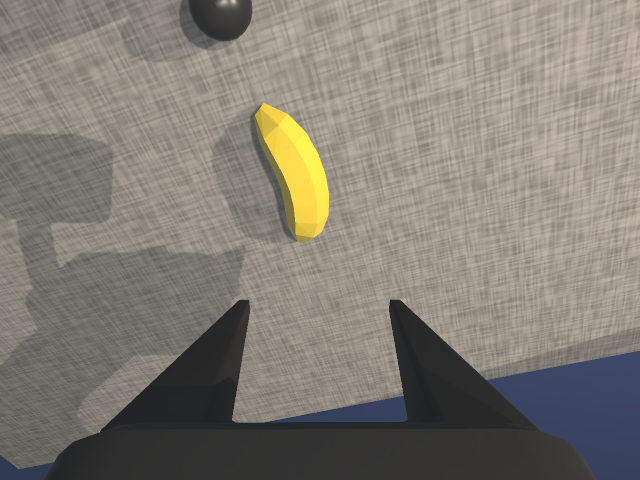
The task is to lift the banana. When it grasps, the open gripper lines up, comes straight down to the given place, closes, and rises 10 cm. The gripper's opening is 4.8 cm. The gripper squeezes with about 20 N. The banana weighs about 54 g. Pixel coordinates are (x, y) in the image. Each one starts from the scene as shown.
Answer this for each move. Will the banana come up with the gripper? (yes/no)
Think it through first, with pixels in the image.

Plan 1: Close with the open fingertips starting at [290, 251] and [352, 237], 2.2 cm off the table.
Way in: clear.
Between the pads: nothing. They close 0.5 cm to the side of it.
Answer: no

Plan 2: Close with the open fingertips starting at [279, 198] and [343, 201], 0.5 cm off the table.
Way in: clear.
The fingers overlap it by 2.3 cm from their tips.
Width at the pads: 3.2 cm
Once gripped, the pads press on it head-on.
Weight: about 54 g
Center of mass: [297, 180], 1.9 cm horizontally from the middle of where it's gripped
The pads can hold that.
Answer: yes

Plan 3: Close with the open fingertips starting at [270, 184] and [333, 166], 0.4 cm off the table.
Way in: clear.
The fingers overlap it by 2.4 cm from their tips.
Width at the pads: 3.2 cm
Once gripped, the pads press on it head-on.
Weight: about 54 g
Center of mass: [297, 180], 0.3 cm horizontally from the middle of where it's gripped
The pads can hold that.
Answer: yes

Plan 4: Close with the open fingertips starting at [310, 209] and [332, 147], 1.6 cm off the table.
Way in: a finger hits the banana at [307, 216].
Answer: no
